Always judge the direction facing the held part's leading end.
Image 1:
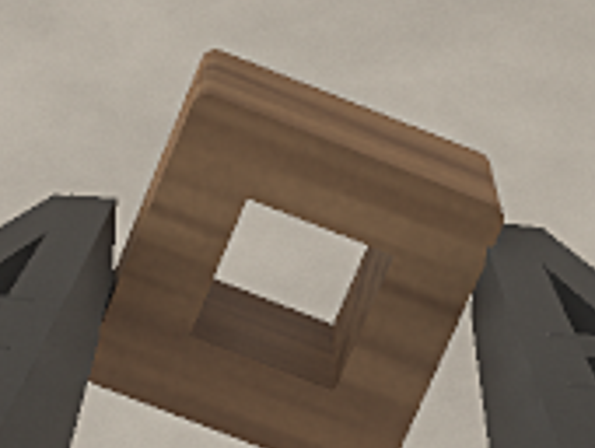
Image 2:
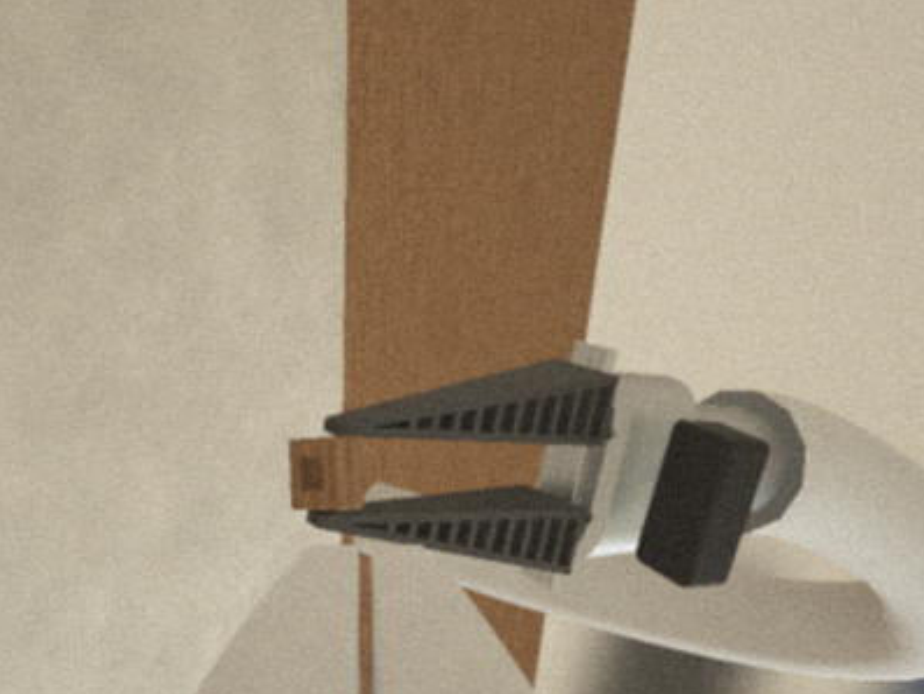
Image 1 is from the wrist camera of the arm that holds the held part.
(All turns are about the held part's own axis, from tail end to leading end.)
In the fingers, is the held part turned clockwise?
no

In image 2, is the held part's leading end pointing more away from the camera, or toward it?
toward
